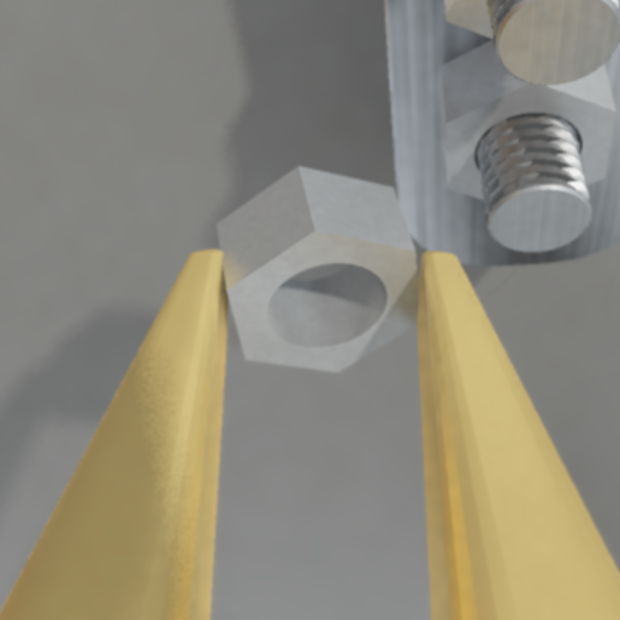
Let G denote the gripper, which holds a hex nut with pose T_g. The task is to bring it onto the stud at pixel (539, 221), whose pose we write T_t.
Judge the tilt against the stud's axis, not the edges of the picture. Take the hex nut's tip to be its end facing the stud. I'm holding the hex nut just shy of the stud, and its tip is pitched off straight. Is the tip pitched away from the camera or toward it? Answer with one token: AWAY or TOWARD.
AWAY

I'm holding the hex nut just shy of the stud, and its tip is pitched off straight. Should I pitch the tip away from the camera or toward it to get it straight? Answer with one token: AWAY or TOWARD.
TOWARD

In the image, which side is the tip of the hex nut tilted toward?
Left

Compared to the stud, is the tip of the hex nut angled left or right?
Left.

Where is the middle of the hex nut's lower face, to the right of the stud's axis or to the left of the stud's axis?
left

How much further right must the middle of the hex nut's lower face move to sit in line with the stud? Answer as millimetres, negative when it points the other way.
+21.2
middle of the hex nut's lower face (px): [310, 240]
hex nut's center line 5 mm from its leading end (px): [320, 278]
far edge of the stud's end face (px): [537, 253]
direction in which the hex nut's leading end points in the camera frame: [-0.18, -0.70, 0.69]
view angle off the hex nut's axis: 44°
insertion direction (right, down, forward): [0.00, -0.79, 0.61]
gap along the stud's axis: 2.1 mm
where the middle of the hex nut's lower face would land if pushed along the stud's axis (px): [311, 222]
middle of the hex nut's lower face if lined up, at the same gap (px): [542, 239]
